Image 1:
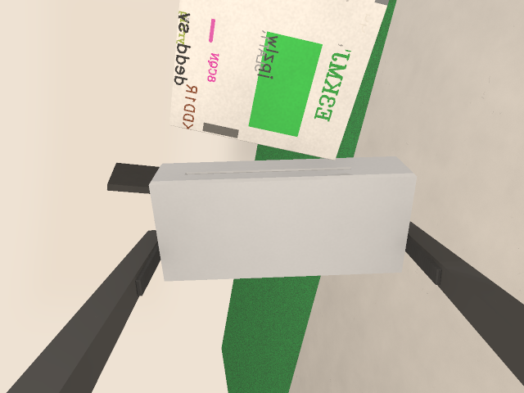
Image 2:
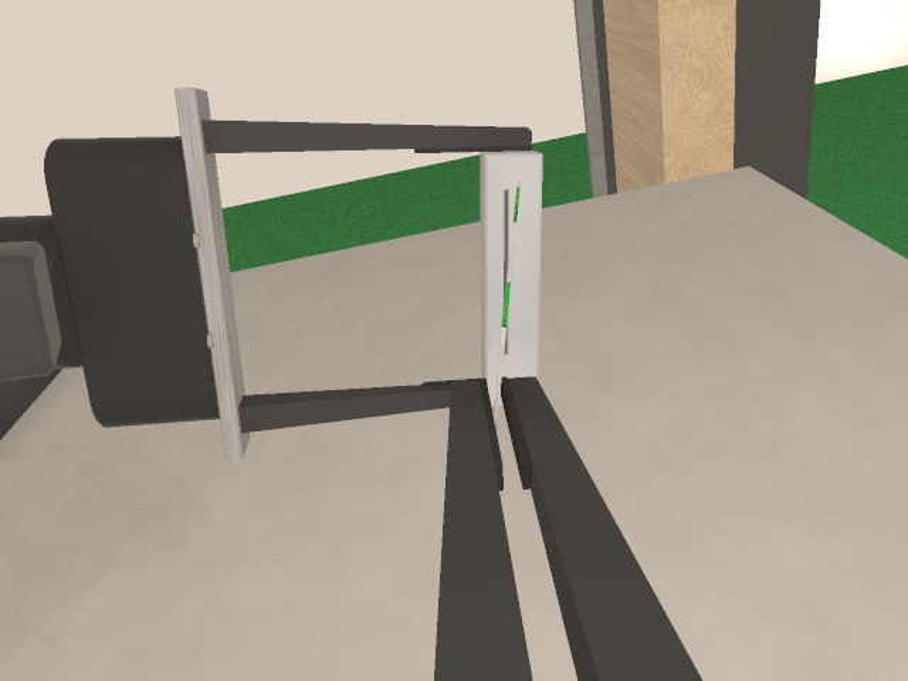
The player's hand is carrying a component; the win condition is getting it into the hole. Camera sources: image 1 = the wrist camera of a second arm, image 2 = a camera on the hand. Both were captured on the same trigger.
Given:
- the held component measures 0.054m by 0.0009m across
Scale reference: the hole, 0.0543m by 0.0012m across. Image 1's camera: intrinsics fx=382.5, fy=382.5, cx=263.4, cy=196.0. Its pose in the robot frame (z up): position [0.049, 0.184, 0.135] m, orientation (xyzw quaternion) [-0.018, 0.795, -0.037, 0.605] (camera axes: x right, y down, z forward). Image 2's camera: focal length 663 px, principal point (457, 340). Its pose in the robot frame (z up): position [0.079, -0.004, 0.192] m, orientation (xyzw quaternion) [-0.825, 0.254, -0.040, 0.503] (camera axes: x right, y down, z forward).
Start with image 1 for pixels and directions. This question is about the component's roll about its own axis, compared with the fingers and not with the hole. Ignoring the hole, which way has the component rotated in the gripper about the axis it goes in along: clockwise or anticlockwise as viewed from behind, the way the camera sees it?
clockwise
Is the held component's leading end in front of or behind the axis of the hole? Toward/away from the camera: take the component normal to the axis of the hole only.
behind
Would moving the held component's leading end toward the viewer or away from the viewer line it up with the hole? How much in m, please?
toward, 0.0008 m
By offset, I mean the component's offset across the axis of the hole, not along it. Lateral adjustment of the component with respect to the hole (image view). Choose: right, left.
Right
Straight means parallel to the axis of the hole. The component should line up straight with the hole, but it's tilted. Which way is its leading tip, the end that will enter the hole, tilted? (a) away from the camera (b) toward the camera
a
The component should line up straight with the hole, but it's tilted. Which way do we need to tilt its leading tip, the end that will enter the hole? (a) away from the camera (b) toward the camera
b
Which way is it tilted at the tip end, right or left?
left
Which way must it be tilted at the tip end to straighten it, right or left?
right
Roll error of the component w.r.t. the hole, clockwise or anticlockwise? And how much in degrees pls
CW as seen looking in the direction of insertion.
clockwise, 4°
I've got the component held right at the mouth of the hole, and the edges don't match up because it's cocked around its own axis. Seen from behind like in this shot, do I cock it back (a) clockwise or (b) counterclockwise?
b
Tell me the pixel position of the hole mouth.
(269, 170)
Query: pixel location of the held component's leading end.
(253, 142)
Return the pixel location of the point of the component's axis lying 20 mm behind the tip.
(266, 81)
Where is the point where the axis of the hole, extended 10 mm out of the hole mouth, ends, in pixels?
(268, 141)
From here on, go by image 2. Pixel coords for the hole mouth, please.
(505, 275)
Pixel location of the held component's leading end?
(511, 266)
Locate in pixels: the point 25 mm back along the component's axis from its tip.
(507, 304)
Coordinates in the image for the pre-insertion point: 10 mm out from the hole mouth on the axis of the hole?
(508, 282)
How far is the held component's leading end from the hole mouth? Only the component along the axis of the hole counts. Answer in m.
0.0095 m
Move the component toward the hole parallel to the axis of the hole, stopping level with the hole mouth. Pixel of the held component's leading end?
(508, 260)
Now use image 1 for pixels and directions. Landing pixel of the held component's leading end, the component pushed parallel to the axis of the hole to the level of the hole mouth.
(254, 170)
